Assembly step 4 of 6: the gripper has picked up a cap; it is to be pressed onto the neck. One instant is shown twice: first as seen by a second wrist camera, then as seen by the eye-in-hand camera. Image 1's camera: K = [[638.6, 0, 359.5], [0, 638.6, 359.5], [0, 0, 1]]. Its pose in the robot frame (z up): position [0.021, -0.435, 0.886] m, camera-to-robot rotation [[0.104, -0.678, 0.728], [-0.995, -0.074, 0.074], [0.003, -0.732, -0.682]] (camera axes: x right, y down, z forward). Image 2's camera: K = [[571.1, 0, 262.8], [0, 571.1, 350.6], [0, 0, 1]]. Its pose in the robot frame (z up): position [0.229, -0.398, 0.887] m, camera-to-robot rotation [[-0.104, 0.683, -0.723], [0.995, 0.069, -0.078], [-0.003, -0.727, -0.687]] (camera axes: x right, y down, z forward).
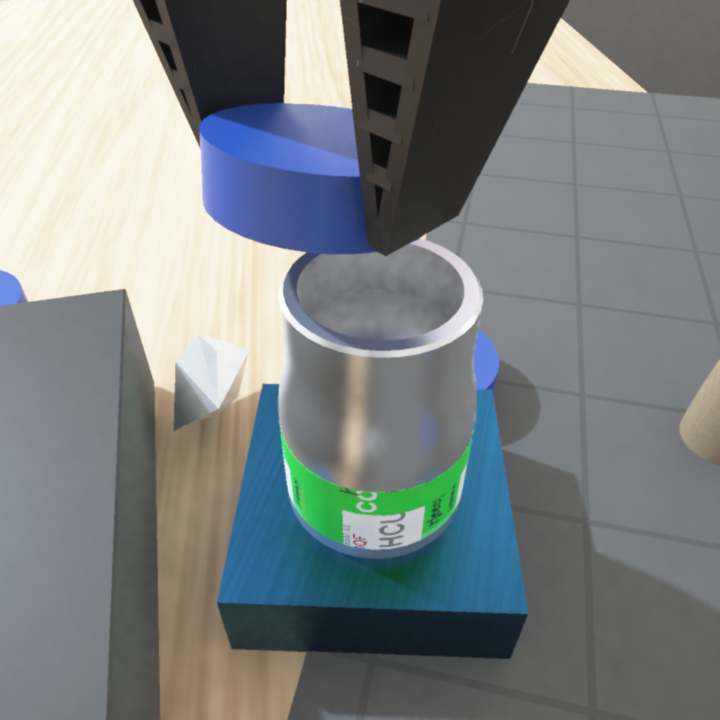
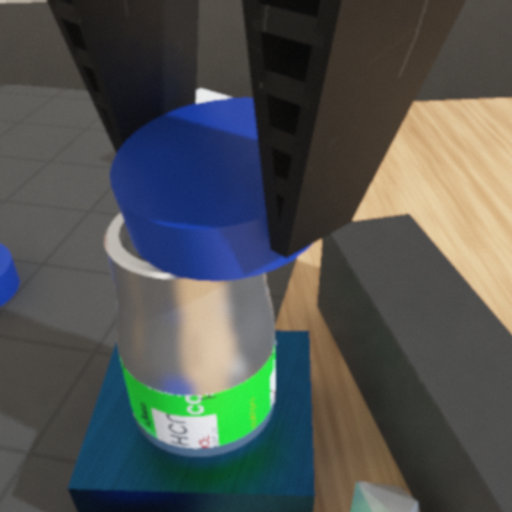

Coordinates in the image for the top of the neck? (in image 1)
(380,285)
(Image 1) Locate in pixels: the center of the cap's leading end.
(320,204)
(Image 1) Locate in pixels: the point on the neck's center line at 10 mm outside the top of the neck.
(382,238)
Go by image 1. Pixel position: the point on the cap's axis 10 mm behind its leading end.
(324,150)
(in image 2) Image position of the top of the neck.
(185,228)
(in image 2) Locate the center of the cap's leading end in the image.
(229,209)
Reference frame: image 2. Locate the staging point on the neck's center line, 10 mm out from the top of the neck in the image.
(181,189)
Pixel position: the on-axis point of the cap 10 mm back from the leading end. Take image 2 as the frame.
(221,167)
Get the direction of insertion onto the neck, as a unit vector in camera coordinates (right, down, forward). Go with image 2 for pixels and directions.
[0.00, 0.73, 0.69]
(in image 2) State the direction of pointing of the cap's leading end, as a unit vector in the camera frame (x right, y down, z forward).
[0.10, 0.61, 0.78]
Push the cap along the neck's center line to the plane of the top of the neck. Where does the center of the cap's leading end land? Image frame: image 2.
(231,253)
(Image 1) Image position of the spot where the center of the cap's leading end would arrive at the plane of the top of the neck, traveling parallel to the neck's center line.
(322,254)
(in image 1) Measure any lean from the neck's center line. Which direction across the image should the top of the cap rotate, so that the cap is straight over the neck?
Left
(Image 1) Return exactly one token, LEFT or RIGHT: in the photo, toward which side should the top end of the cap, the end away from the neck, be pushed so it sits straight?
LEFT
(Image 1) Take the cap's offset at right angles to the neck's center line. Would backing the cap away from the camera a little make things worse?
Yes
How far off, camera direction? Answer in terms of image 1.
10 mm too far from the camera.
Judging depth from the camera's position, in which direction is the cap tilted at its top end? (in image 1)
Away from the camera's position
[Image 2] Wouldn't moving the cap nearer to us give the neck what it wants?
No
